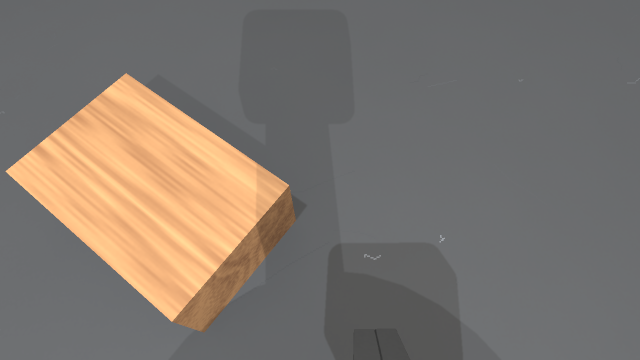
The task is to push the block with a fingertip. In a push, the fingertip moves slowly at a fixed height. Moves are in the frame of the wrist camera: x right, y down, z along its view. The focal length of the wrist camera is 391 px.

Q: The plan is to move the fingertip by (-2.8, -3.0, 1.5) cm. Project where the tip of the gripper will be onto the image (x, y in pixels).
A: (252, 206)

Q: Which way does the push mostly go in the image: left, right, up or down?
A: up

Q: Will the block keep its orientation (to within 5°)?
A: No.
